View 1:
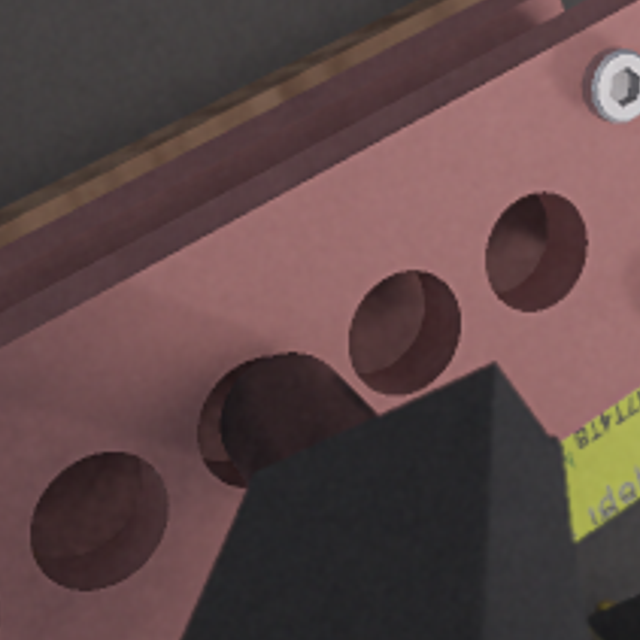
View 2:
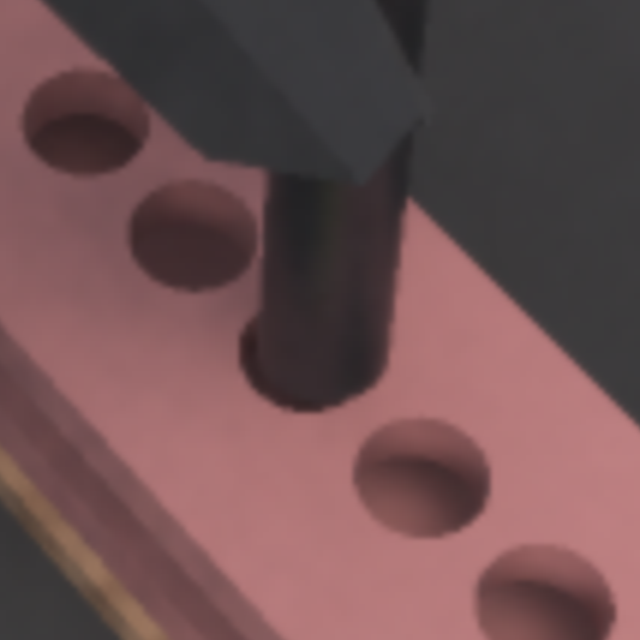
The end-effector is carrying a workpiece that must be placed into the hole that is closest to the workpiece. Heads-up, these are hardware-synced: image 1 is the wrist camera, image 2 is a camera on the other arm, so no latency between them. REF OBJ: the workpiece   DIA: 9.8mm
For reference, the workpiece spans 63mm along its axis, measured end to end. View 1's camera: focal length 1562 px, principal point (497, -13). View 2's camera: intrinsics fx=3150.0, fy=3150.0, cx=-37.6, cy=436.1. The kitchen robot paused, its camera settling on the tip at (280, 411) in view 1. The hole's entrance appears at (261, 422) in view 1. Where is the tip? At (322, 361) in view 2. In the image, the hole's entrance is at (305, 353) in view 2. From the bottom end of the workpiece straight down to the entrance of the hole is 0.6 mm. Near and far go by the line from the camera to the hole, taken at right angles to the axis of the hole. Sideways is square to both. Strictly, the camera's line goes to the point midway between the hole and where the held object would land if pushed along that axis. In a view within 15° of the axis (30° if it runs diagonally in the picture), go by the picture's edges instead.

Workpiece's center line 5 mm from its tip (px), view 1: (299, 434)
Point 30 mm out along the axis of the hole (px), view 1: (459, 584)
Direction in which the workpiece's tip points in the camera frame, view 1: [-0.40, -0.08, 0.91]
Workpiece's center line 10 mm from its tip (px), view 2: (328, 276)
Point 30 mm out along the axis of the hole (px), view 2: (343, 128)
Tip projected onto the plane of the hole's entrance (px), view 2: (321, 365)
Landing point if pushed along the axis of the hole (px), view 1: (277, 408)
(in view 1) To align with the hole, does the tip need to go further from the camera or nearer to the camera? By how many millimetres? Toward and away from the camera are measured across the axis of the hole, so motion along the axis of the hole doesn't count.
0.4 mm nearer
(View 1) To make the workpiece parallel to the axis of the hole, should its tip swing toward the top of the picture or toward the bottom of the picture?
Down
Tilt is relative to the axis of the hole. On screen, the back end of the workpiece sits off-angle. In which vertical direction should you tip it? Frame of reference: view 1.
Up
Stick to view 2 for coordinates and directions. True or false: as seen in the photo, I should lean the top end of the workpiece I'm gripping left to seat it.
False
